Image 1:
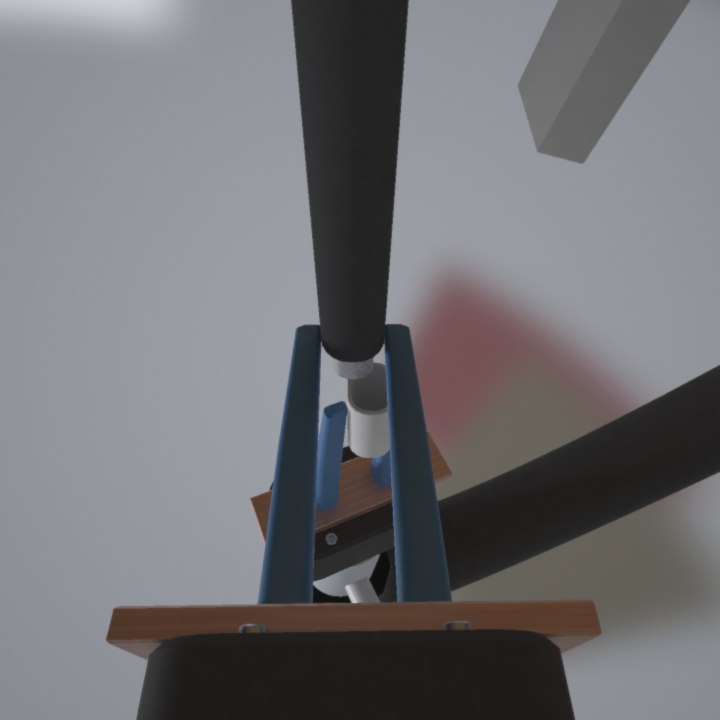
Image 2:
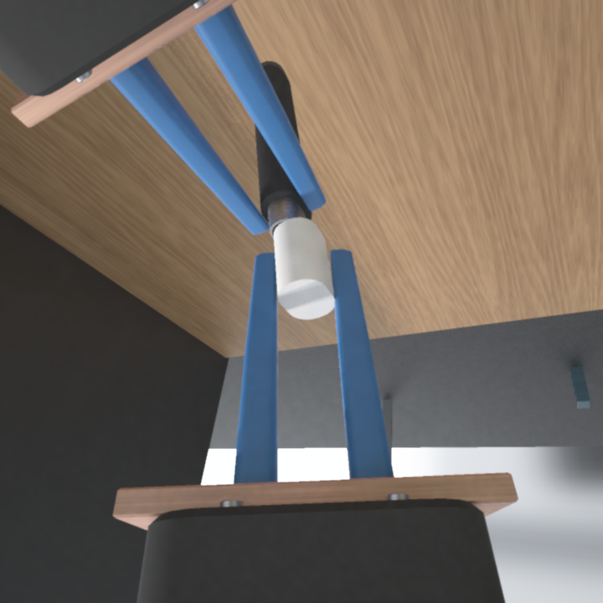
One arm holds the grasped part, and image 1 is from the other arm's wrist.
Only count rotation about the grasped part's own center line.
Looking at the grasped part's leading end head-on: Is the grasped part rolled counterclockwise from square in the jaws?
no

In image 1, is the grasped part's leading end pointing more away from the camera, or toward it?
toward

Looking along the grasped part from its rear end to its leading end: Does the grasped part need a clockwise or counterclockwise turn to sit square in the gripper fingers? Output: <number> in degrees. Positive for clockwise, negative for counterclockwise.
+24.5
